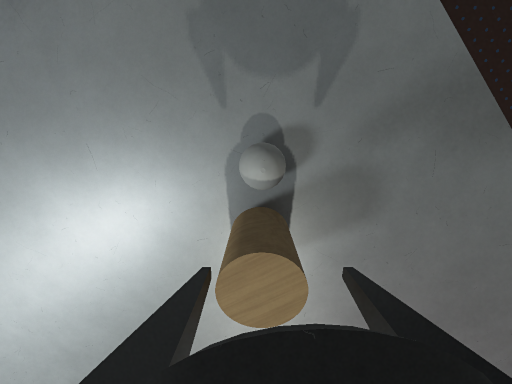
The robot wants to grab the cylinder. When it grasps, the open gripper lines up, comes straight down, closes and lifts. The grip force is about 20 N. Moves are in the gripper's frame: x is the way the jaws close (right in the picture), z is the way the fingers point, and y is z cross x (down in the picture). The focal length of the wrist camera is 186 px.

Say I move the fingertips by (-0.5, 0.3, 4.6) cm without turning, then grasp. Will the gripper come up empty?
Yes.
